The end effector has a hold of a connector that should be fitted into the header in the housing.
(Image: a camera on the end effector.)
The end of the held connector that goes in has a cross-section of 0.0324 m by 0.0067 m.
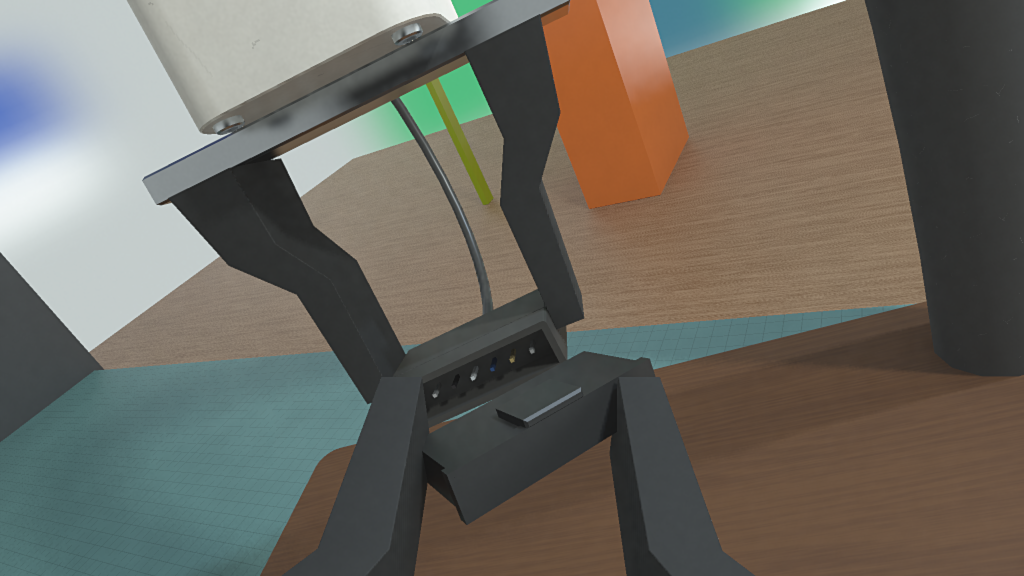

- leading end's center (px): (509, 412)
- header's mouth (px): (471, 381)
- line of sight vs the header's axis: 26°
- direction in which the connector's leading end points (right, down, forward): [-0.46, -0.01, 0.89]
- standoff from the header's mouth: 17.8 mm
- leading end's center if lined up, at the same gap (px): (457, 428)
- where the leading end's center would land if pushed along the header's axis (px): (516, 367)
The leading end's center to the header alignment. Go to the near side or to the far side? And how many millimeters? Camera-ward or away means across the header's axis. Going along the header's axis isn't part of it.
4.9 mm to the far side
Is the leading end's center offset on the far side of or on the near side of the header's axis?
near side
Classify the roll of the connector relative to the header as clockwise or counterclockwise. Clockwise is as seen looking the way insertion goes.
clockwise
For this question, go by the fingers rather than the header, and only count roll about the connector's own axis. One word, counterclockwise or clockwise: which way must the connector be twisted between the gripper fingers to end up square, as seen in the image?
clockwise
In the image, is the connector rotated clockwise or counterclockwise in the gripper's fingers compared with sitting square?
counterclockwise
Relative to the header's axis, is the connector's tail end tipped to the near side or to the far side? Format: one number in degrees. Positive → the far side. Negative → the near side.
-23
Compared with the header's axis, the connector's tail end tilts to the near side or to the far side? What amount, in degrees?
23° to the near side
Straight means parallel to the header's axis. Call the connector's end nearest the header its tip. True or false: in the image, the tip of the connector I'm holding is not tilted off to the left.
False
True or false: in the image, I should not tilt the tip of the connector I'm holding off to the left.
True
